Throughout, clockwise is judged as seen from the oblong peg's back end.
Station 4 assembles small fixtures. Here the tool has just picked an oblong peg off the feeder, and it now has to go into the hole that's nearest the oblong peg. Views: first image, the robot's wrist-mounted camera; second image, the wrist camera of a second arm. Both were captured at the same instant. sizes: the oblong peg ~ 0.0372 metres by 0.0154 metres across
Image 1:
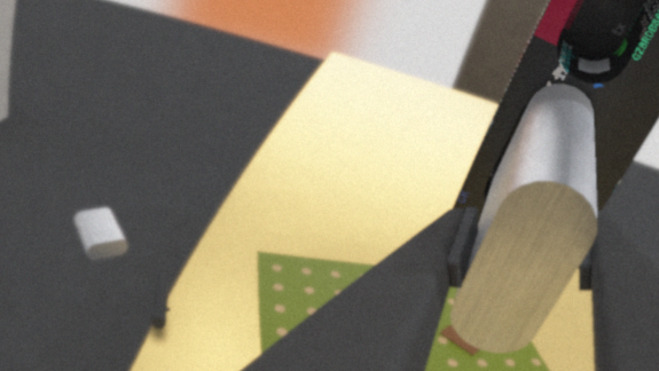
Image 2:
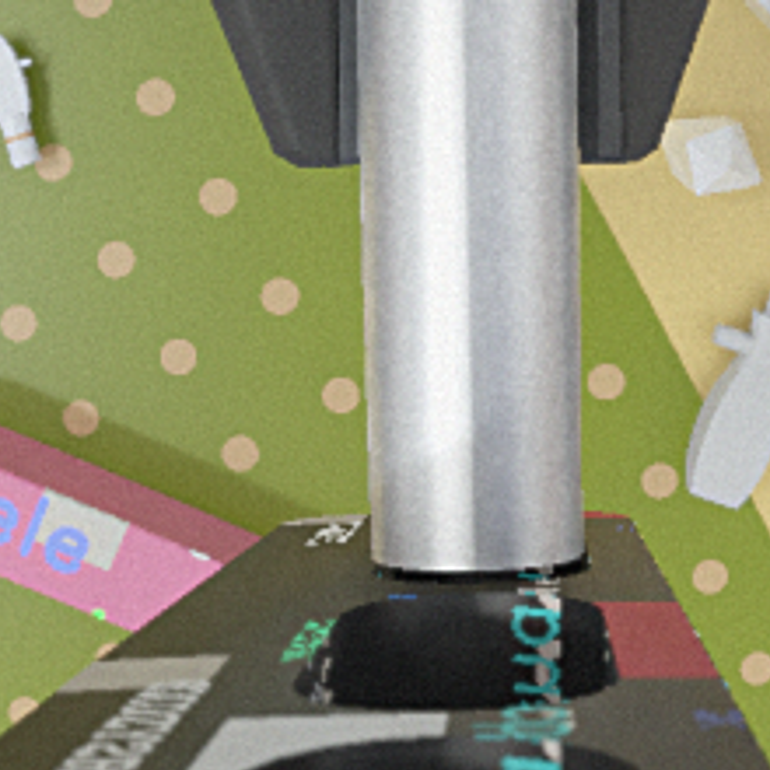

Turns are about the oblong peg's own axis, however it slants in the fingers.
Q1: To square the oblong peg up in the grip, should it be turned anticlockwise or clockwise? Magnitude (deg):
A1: 25 degrees anticlockwise
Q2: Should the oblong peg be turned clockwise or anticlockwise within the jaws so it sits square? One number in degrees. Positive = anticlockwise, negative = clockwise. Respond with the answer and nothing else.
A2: +25
